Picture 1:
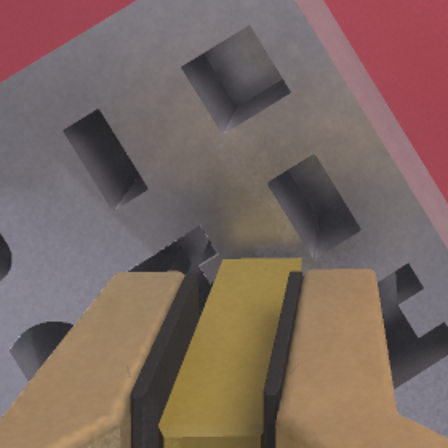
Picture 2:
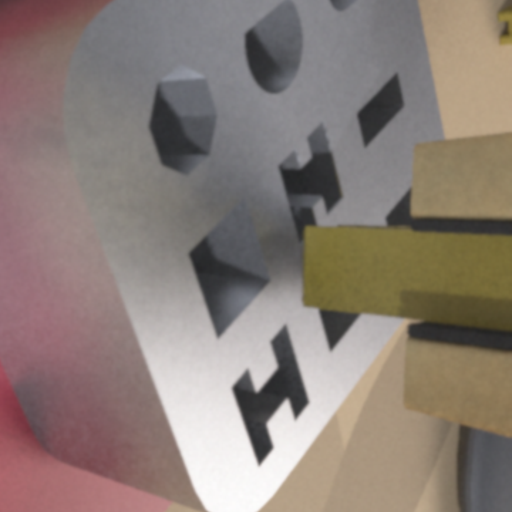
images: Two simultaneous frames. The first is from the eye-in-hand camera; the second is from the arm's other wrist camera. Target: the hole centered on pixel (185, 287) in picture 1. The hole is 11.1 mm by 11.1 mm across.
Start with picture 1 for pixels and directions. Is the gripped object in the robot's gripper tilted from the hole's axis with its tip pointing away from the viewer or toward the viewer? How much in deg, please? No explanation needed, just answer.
toward, 2°

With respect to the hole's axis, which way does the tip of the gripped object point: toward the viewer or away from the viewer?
toward

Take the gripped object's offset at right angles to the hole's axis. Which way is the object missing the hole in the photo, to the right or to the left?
It's missing it to the right.

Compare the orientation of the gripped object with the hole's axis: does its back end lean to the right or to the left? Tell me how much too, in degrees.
left, 1°

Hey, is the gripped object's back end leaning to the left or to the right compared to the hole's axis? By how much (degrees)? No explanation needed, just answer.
left, 1°

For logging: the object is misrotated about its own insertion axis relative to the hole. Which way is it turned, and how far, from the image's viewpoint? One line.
clockwise 31 degrees

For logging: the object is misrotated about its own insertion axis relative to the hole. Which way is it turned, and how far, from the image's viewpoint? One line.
clockwise 31 degrees
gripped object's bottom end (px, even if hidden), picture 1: [263, 294]
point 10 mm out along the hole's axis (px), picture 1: [167, 328]
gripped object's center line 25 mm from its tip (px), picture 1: [228, 425]
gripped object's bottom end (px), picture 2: [322, 264]
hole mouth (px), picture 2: [312, 182]
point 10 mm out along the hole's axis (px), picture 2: [391, 184]
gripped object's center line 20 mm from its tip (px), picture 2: [494, 277]
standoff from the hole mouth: 2.0 mm
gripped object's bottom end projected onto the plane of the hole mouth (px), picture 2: [306, 262]
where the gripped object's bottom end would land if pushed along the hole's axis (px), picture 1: [265, 286]

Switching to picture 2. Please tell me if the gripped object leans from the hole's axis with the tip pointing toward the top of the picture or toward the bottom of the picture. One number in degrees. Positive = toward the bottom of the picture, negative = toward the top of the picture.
1

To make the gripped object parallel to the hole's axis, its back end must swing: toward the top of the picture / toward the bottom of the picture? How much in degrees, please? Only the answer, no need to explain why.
down, 1°
